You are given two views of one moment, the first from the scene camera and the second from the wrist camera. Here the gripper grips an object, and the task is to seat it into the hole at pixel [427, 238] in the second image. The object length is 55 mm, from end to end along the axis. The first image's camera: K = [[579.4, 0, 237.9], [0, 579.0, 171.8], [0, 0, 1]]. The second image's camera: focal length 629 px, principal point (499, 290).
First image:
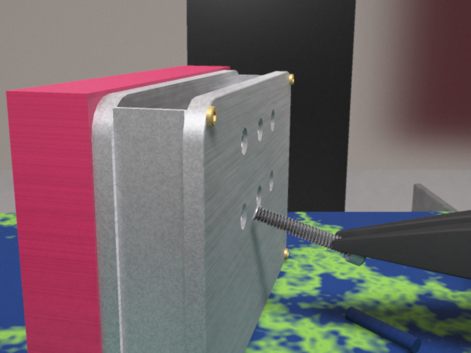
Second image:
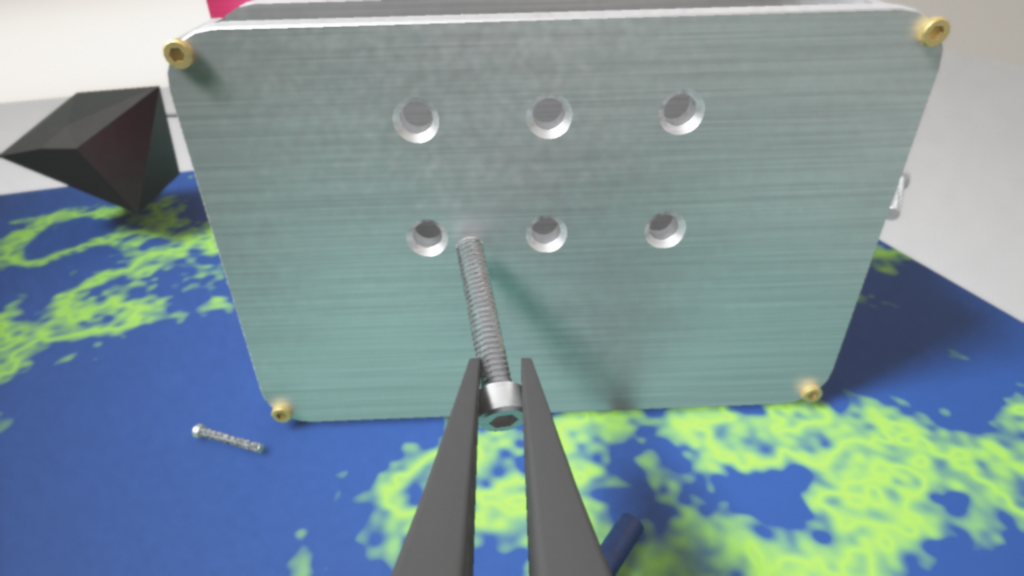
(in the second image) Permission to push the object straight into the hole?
No. Tilt the object's back end 10 deg left and 19 deg towards the camera, pivoting on its tip. Move the object 12.2 mm left. Then guide it straight in.
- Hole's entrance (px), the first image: (243, 216)
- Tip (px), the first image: (254, 212)
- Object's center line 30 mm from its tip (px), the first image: (314, 235)
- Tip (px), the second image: (469, 245)
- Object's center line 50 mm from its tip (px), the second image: (499, 401)
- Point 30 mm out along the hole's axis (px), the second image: (419, 295)
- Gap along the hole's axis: 2.4 mm
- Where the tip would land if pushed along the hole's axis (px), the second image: (469, 241)
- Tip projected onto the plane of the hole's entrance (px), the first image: (249, 212)
